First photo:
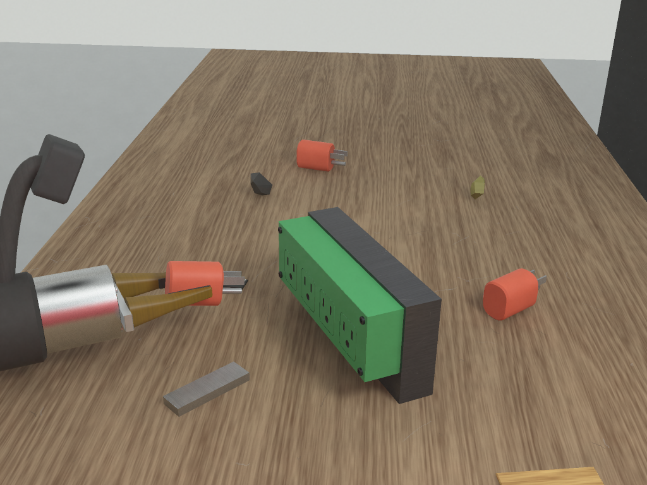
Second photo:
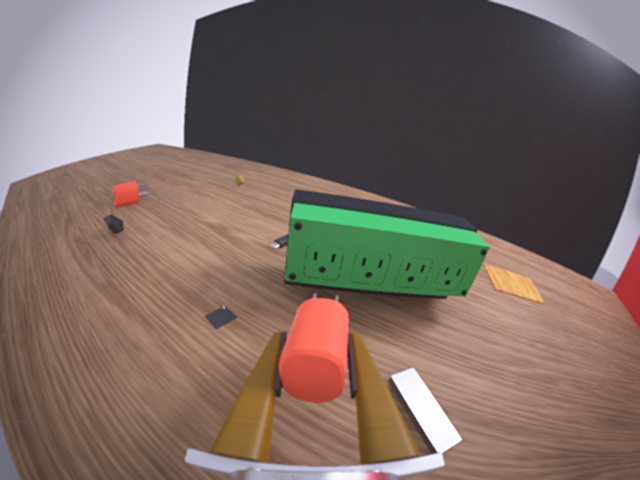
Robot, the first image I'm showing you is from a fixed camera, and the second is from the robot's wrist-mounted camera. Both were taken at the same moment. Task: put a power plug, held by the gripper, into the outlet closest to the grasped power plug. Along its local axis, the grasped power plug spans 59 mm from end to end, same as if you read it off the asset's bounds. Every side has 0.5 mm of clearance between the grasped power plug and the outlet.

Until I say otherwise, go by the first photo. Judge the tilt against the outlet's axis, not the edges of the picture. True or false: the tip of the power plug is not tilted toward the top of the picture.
True
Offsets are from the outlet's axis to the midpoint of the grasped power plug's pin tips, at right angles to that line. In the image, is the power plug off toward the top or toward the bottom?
Bottom
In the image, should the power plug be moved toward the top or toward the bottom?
Top
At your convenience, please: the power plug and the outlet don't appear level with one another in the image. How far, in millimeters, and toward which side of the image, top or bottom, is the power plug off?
Toward the bottom, 3.3 mm
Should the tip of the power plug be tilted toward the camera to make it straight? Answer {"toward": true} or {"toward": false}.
{"toward": false}
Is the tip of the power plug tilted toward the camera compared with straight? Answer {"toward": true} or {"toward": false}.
{"toward": true}
